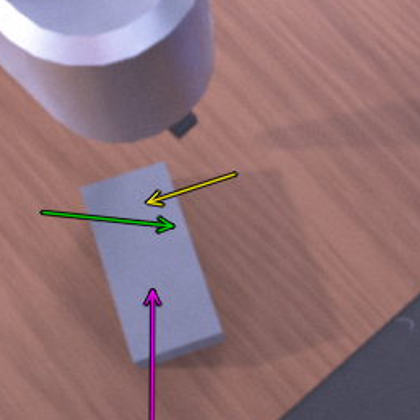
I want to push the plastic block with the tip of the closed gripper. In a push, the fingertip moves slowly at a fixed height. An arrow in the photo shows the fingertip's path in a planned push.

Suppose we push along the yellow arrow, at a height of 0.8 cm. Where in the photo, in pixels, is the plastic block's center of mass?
[152, 264]

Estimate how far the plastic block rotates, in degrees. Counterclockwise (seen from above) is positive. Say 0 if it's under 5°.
17
